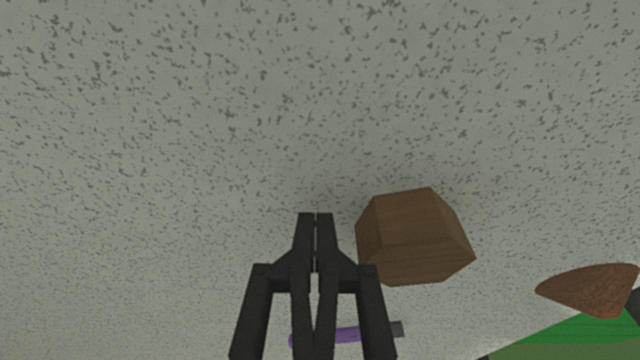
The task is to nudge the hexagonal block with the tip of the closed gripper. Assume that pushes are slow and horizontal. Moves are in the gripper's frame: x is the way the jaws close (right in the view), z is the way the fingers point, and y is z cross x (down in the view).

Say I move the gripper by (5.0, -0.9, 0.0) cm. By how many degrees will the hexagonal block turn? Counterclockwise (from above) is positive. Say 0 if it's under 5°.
-45
